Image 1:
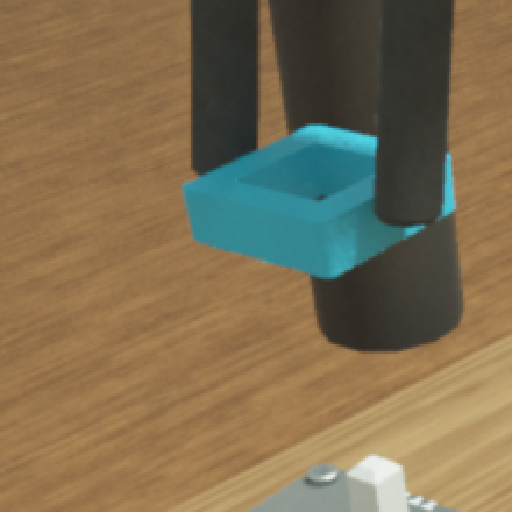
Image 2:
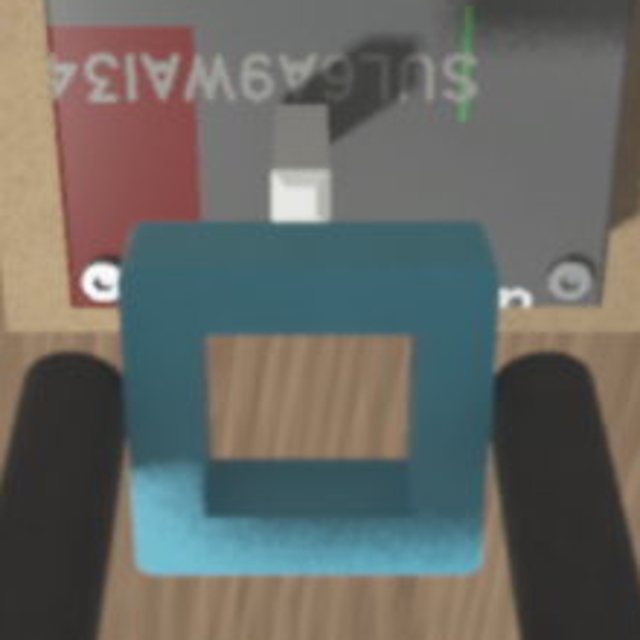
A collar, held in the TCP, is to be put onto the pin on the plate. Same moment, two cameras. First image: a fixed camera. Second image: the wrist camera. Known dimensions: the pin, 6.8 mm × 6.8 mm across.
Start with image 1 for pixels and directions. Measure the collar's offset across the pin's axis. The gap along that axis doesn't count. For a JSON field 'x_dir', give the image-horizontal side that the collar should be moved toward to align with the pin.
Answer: right
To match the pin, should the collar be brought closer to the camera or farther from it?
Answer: Farther
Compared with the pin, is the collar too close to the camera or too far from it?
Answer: Too close
